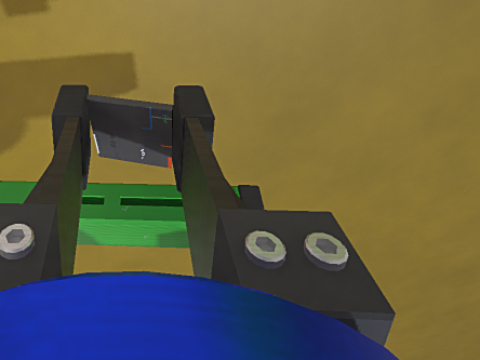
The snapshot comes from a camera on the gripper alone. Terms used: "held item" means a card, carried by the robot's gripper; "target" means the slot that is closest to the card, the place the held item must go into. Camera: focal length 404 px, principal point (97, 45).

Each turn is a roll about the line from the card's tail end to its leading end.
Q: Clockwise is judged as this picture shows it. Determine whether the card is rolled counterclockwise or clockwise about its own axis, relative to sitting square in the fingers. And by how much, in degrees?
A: 11 degrees clockwise
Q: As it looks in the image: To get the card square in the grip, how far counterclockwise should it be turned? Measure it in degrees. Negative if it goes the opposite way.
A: +11
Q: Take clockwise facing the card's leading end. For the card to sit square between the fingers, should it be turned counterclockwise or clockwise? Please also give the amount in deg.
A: 11 degrees clockwise
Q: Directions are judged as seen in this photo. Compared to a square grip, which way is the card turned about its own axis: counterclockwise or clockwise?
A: clockwise
